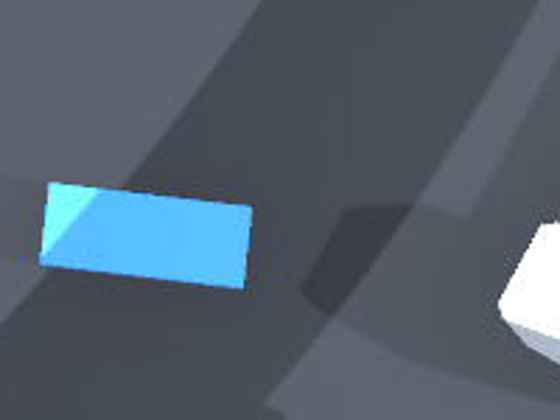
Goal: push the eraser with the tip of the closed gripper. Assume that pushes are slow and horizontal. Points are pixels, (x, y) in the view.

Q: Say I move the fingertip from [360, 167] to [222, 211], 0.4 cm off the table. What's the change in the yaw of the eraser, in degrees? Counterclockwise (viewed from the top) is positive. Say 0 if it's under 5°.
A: 0
